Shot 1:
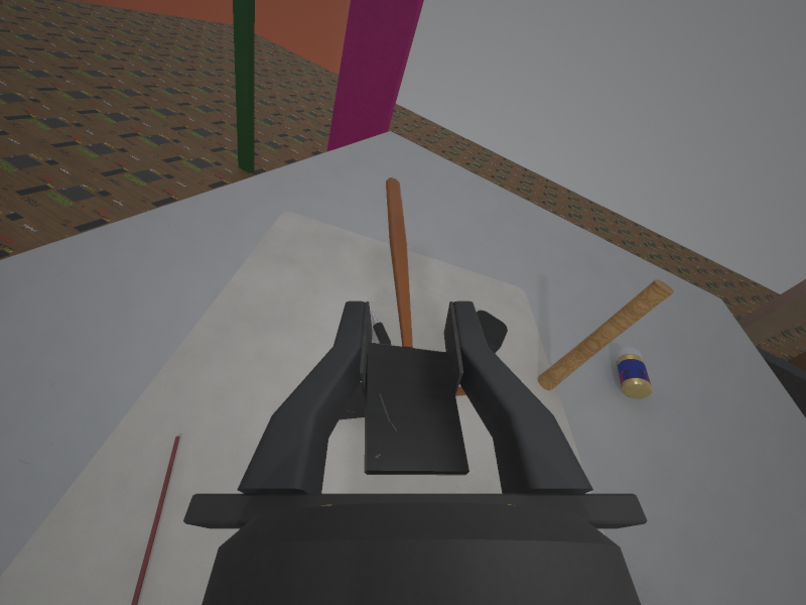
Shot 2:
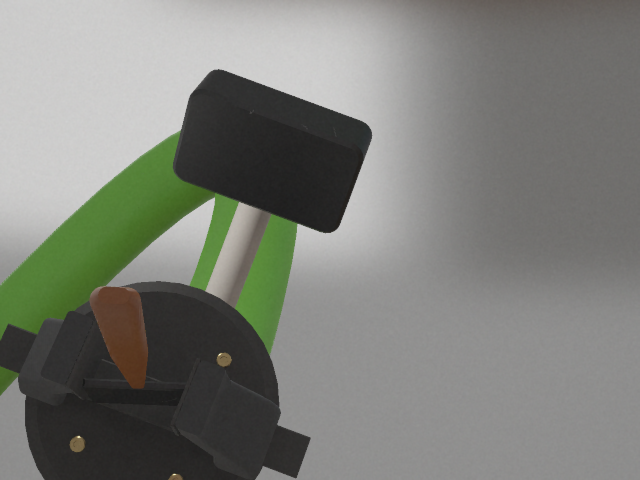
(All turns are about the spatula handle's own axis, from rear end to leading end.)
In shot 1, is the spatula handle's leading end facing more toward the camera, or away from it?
away
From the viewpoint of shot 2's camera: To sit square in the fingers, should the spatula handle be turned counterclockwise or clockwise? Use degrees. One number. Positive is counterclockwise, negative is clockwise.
-19
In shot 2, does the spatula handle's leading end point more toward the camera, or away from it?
toward
